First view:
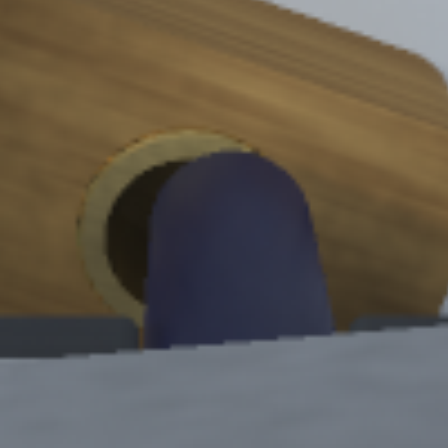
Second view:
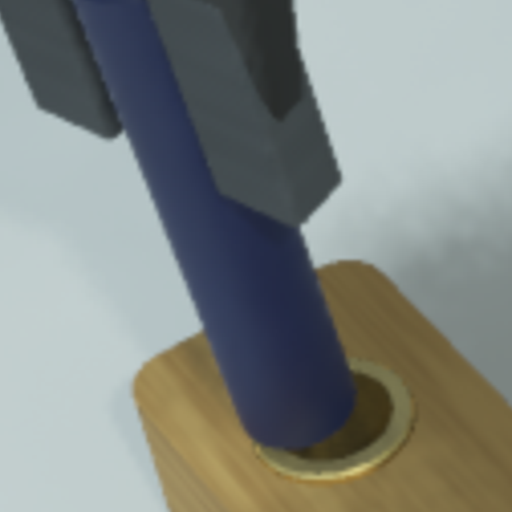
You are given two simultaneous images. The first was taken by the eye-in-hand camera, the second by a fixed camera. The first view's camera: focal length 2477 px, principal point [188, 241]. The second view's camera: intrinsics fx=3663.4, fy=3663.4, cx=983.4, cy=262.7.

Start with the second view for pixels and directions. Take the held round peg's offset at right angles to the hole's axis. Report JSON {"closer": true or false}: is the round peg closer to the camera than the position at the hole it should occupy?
{"closer": false}
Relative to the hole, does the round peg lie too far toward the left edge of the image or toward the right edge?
It lies too far toward the left edge.
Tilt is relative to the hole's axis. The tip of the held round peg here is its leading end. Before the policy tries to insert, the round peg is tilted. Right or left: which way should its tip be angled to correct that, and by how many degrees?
Left, 3.5 degrees
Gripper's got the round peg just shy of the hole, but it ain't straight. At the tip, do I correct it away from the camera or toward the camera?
Toward
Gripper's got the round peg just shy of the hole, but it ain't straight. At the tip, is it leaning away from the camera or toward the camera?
Away
